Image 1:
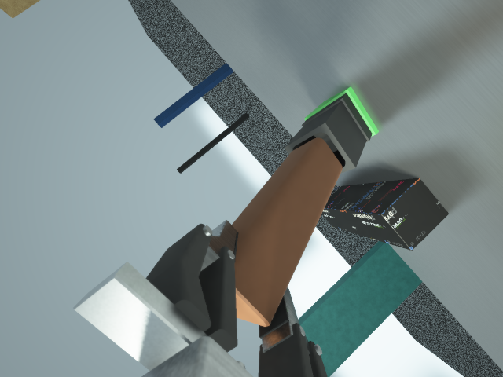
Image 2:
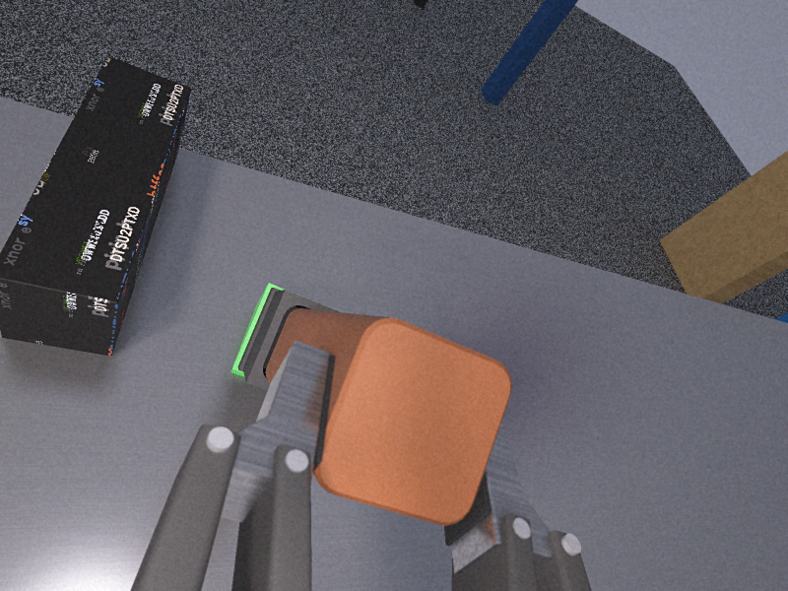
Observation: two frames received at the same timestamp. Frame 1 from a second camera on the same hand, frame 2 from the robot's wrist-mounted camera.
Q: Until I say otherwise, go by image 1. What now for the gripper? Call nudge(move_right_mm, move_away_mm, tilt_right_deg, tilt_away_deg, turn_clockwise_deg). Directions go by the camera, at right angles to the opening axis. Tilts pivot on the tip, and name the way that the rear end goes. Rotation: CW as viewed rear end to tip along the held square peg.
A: nudge(-0.3, 0.5, 0, 0, 0)
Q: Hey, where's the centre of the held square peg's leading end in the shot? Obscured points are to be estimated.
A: (315, 161)
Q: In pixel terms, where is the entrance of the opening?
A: (317, 157)
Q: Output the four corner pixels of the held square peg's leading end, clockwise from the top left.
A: (289, 153), (320, 136), (344, 169), (310, 182)
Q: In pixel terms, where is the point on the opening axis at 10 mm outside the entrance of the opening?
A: (314, 162)
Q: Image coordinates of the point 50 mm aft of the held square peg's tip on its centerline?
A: (295, 191)
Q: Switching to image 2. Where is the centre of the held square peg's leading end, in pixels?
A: (314, 355)
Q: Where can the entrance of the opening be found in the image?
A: (312, 353)
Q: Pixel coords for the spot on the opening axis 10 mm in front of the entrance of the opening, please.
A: (315, 355)
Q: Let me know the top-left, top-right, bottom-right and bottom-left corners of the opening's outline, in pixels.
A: (289, 300), (363, 329), (334, 404), (257, 378)
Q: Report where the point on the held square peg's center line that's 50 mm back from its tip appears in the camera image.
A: (333, 368)
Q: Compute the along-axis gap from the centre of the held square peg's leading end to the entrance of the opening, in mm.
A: 9 mm
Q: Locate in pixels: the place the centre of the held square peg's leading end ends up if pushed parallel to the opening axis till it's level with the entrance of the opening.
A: (311, 354)
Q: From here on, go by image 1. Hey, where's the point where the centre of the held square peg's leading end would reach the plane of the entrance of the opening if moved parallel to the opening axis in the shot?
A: (318, 156)
